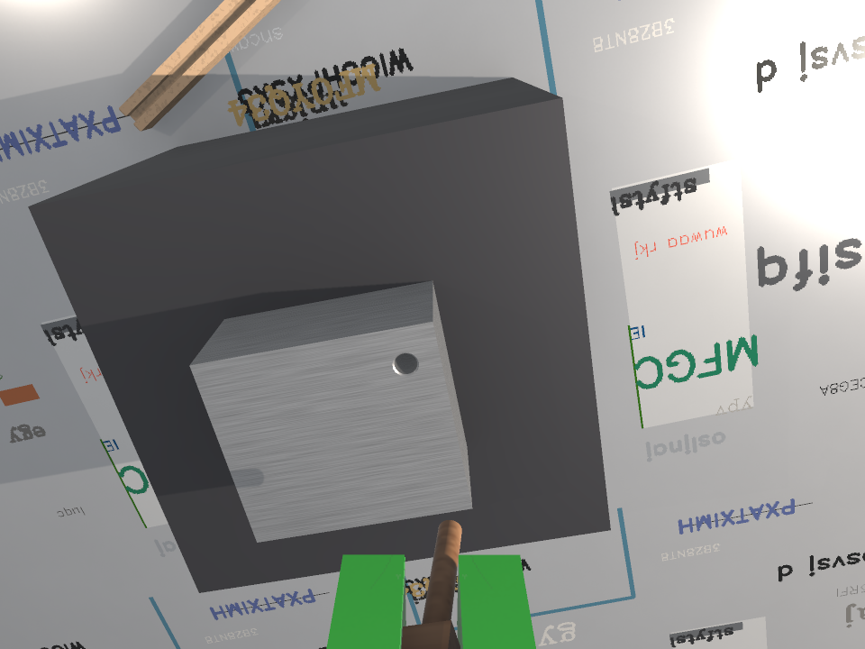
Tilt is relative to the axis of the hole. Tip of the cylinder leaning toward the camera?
No
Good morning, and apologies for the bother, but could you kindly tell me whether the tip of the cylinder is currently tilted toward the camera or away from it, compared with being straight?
Away
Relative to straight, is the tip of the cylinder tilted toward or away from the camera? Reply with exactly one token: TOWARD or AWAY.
AWAY
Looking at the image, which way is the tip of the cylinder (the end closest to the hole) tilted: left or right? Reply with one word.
right
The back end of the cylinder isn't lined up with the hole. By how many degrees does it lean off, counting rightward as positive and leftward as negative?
-7°
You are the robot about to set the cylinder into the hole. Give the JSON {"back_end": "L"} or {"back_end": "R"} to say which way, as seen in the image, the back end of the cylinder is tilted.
{"back_end": "L"}
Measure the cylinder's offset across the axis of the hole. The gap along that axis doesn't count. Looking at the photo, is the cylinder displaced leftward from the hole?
No
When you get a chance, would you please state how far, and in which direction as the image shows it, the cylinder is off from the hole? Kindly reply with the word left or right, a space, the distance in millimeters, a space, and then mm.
right 11.1 mm
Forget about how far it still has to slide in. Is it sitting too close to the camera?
No
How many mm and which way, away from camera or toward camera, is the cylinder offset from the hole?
26.6 mm away from the camera.
